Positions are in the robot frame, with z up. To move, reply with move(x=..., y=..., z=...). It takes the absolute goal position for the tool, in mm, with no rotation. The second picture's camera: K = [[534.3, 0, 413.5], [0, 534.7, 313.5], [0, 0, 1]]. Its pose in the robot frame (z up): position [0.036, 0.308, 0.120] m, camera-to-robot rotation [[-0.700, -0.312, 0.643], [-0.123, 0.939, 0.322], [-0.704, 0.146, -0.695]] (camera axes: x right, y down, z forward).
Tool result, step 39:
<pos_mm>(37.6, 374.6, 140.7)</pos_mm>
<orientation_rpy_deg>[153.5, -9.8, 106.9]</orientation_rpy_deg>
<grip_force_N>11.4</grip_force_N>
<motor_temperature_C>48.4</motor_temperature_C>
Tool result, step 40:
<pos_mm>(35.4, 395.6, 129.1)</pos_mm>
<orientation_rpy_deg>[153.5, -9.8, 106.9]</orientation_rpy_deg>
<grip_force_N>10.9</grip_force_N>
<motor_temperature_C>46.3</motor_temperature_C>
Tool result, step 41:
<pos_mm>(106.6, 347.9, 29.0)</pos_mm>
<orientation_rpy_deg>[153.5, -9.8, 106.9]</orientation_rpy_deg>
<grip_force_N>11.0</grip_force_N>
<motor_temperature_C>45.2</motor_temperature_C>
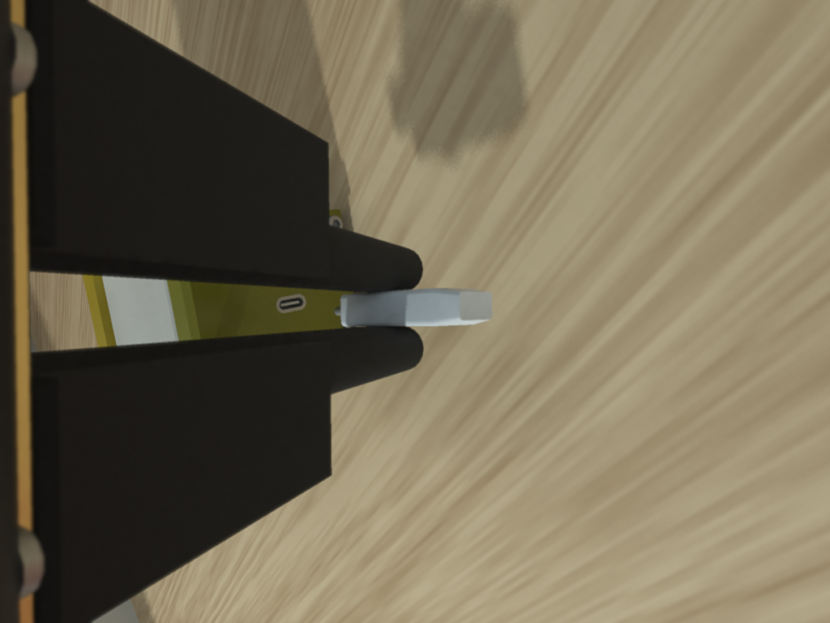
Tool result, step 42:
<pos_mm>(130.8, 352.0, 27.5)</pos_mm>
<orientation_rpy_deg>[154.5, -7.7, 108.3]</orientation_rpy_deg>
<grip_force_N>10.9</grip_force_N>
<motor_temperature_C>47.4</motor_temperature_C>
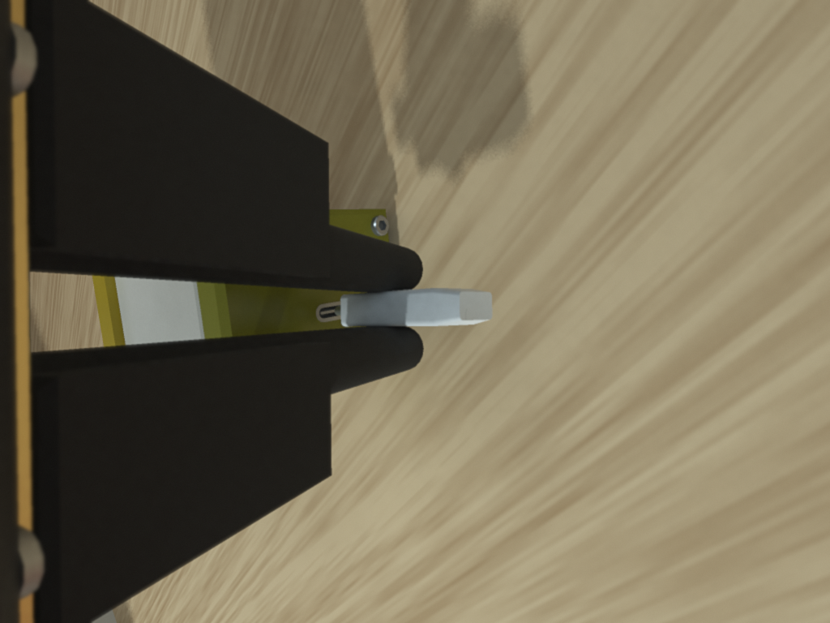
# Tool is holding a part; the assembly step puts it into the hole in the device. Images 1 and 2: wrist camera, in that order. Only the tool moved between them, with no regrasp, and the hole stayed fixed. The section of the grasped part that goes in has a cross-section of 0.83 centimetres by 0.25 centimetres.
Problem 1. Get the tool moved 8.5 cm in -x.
move(x=45.8, y=352.0, z=27.5)
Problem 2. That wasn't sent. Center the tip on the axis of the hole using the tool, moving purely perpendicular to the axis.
move(x=130.7, y=352.2, z=27.4)
